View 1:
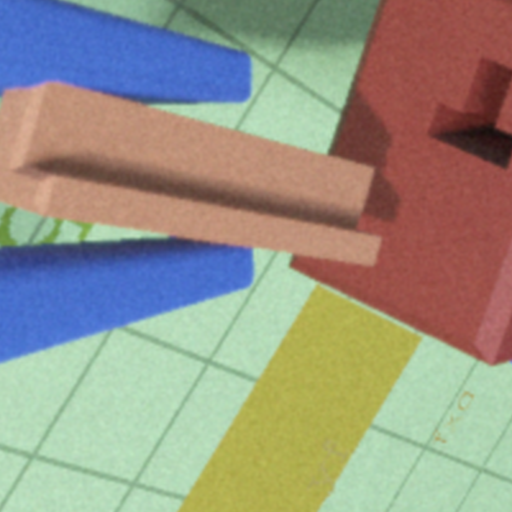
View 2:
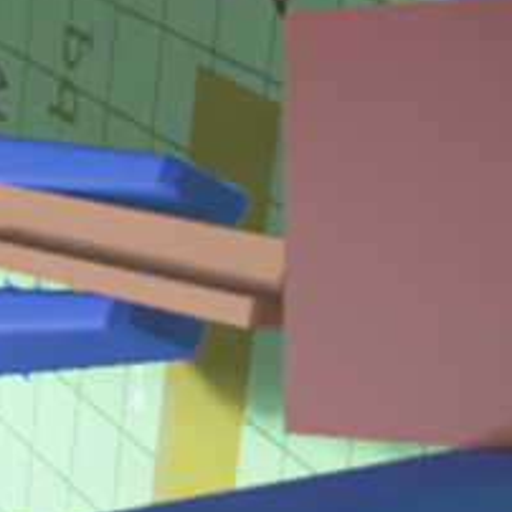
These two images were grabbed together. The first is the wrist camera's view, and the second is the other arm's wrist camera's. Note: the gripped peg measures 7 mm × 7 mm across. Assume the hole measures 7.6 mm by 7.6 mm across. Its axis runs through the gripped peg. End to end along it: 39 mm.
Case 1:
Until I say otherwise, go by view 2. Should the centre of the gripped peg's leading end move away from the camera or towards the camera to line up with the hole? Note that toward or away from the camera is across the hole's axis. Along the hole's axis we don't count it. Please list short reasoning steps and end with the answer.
View 2: tip at [297, 287], hole at [354, 160]
View 1: tip at [349, 209], hole at [482, 108]
Let g be the gap along the axis, d the offset away from view 2's camera, and s the offset downward in view 2
s ≈ 9.7 mm
In view 2 it looks 4.6 mm out along the axis: 0.69 g - 0.72 d + 0.04 s = 4.6
In view 1 it looks 9.5 mm out along the axis: 0.43 g + 0.86 d + 0.27 s = 9.5
Solving: g = 9.5 mm, d = 3.3 mm
=> Towards
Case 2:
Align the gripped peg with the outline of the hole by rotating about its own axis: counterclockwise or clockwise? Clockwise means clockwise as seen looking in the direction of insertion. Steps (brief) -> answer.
Across its tip, its midline runs from [289, 326] to [304, 249]
Matched to the hole, that would run from [293, 326] to [300, 249]
So it's rolled about 7° counterclockwise
=> Clockwise
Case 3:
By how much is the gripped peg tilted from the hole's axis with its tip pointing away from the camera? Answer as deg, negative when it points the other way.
-1
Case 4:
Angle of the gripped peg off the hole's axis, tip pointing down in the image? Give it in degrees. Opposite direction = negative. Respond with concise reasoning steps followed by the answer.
Tip at [297, 287]
30 mm back along its center line: [55, 235]
If it were straight, that would be at [49, 281]
The difference has a component of 45.9 px up in the image
At about 11.57 px/mm, that's 45.9 / 11.57 = 4.0 mm
Its rear end leans asin(4.0 / 30) = 8° that way, so its tip points down in the image
=> 8
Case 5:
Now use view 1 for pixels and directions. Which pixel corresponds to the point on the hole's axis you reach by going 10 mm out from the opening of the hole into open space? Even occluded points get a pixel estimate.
[424, 104]
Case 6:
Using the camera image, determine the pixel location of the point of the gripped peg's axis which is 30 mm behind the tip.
[111, 157]
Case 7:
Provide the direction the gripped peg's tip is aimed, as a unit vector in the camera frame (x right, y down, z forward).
[0.33, 0.12, 0.94]
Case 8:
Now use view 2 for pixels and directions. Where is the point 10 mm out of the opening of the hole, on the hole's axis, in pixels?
[259, 162]
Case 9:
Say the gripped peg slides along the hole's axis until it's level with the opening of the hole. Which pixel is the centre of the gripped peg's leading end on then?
[386, 290]
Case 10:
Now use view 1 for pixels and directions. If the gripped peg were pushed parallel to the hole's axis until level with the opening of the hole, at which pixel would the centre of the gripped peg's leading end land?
[409, 206]
